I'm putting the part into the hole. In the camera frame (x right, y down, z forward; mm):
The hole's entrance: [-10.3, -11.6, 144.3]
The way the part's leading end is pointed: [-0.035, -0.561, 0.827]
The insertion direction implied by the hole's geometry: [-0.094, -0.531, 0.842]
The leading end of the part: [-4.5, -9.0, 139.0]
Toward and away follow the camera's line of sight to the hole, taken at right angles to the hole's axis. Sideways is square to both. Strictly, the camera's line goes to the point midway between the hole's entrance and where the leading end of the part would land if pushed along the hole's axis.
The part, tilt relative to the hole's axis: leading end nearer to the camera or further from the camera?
nearer
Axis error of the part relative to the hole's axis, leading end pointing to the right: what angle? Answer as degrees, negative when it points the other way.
3
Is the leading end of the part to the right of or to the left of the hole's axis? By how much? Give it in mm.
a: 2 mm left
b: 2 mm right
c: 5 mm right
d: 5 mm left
c
